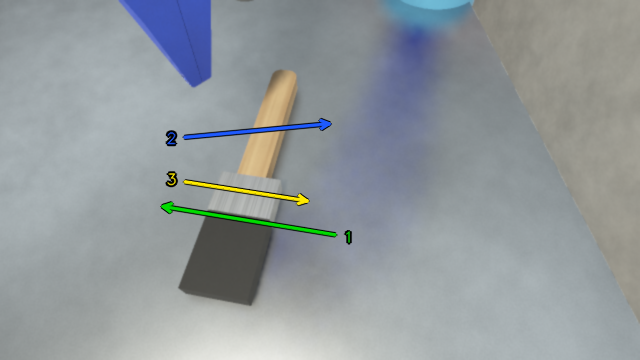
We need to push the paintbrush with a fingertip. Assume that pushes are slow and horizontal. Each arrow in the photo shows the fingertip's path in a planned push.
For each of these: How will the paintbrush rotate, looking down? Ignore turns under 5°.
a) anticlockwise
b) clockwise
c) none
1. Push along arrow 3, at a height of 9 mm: a
